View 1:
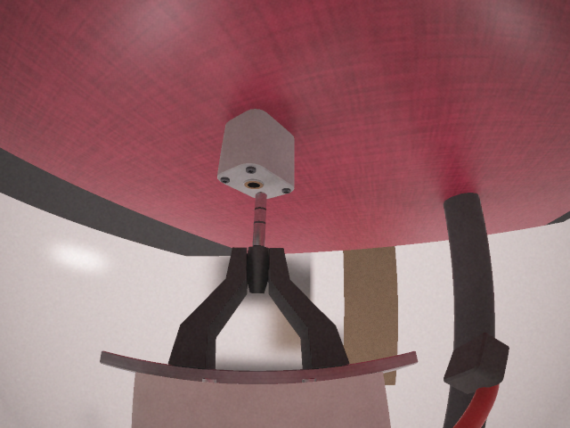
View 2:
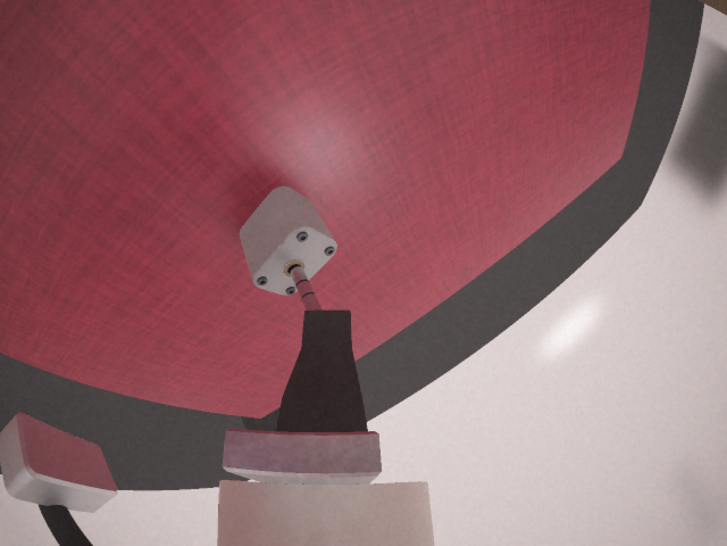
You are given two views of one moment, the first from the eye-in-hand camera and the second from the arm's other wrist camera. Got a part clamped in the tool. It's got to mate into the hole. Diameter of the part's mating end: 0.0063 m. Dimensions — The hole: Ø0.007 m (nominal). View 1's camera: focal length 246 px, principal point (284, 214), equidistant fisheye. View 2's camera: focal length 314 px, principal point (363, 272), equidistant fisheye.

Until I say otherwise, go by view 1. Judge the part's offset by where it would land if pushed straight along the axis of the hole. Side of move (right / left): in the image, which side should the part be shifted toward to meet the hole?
Left
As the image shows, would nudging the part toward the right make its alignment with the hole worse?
Yes
